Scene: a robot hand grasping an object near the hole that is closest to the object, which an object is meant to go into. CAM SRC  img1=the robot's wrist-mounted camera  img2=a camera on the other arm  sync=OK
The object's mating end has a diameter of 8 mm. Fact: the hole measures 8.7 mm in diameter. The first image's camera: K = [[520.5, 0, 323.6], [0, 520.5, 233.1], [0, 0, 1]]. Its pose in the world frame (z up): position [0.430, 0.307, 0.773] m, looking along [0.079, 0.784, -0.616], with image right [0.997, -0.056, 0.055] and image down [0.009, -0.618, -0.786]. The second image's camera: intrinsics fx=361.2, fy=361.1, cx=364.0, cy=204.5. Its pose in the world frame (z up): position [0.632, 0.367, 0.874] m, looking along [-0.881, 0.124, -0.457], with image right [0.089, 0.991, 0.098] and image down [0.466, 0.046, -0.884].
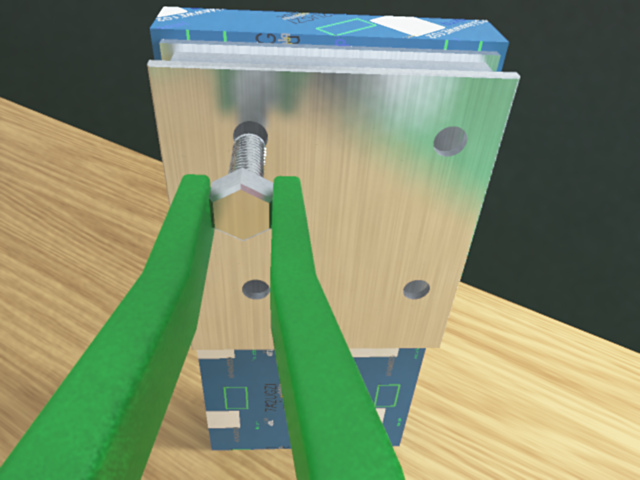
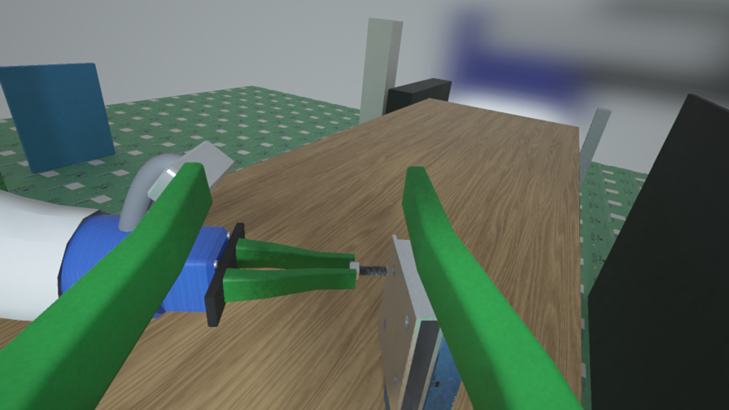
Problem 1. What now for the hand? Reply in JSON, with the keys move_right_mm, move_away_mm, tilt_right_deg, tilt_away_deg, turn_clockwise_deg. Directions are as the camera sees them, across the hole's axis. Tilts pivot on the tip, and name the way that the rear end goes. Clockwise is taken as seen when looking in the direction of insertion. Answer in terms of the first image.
{"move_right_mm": 0.0, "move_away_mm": 0.0, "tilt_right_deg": 0, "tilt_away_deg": 0, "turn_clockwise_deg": 0}
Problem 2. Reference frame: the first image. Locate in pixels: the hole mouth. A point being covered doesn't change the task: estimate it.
[250, 137]
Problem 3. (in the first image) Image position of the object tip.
[249, 147]
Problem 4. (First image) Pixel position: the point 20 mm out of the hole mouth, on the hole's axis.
[245, 180]
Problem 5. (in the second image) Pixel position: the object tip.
[386, 271]
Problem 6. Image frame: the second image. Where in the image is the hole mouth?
[393, 271]
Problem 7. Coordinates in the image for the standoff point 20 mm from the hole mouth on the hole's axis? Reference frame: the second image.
[367, 270]
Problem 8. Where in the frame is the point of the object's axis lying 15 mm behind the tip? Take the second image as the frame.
[366, 270]
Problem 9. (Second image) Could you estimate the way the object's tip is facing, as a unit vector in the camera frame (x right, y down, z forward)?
[0.99, 0.05, 0.12]
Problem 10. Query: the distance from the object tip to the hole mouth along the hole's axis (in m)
0.0054
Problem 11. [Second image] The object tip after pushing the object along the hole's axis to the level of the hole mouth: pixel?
[393, 271]
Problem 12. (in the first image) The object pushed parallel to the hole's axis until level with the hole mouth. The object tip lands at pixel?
[250, 137]
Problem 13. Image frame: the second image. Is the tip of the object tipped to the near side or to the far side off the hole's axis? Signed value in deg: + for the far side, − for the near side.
0
